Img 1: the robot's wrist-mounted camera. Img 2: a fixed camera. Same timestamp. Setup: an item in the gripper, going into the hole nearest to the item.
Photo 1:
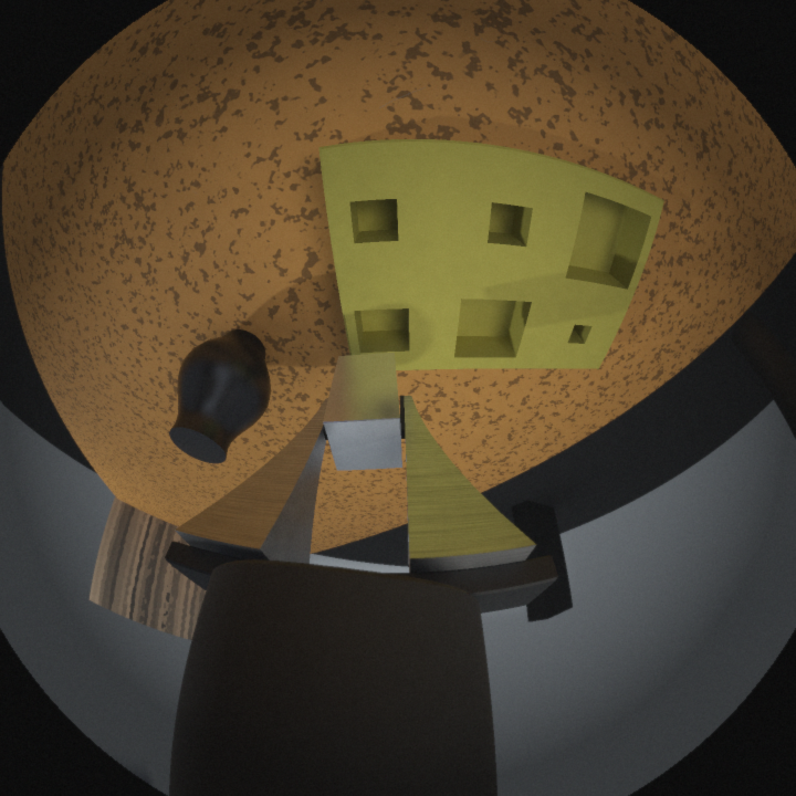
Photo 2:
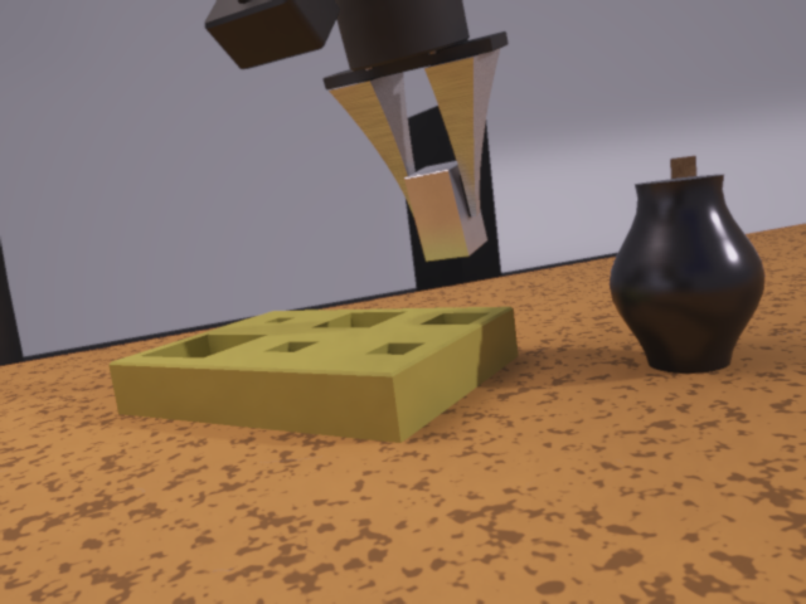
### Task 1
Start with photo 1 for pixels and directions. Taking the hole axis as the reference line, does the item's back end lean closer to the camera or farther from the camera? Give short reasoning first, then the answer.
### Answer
Tip at (368, 377)
30 mm back along its center line: (366, 421)
If it were straight, that would be at (364, 432)
The difference has a component of 9.3 px closer to the camera
At about 1.55 px/mm, that's 9.3 / 1.55 = 6.0 mm
Its back end leans asin(6.0 / 30) = 12° that way, so its tip points farther from the camera
Answer: Closer
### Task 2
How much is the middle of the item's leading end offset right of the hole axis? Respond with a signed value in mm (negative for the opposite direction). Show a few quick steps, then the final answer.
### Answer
Tip at (368, 377), hole at (383, 331)
Gap along the axis ≈ 35.4 mm
Pushed straight in, it lands at (373, 331)
Its miss has a component of 10.0 px left
Scale that way ≈ 1.85 px/mm
Offset = 10.0 / 1.85 = 5.4 mm
Answer: -5.4
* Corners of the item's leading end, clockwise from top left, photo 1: (338, 355), (394, 352), (396, 397), (346, 400)
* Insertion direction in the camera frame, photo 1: [-0.01, -0.75, 0.66]
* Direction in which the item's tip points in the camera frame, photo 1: [-0.05, -0.60, 0.80]
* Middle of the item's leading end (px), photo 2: (457, 250)
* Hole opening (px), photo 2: (455, 318)
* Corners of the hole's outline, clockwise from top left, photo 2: (418, 324), (443, 313), (491, 312), (468, 324)
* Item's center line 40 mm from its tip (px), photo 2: (437, 174)
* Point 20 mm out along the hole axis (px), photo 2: (451, 280)
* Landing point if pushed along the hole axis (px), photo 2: (464, 318)
